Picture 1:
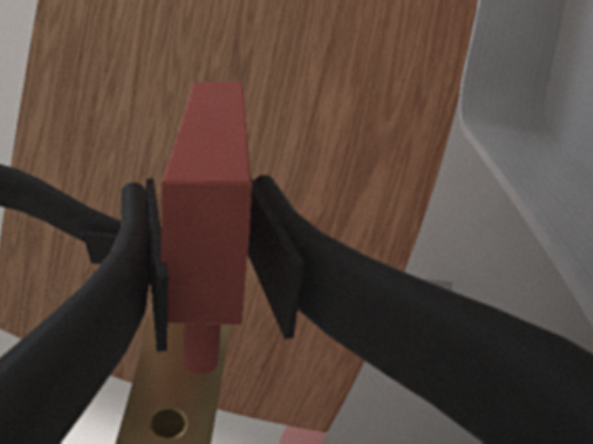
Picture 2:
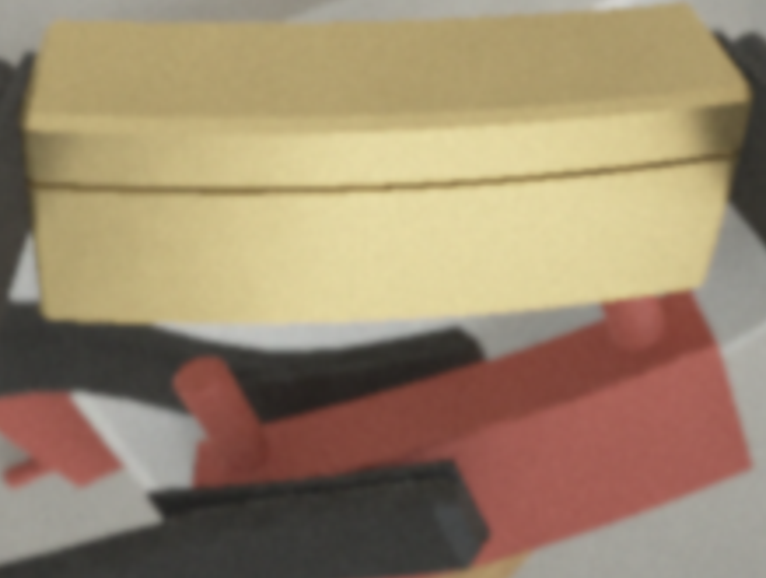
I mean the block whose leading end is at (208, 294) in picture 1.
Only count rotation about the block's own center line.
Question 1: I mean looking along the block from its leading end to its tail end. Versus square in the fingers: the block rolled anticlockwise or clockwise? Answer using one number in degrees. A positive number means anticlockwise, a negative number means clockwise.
11
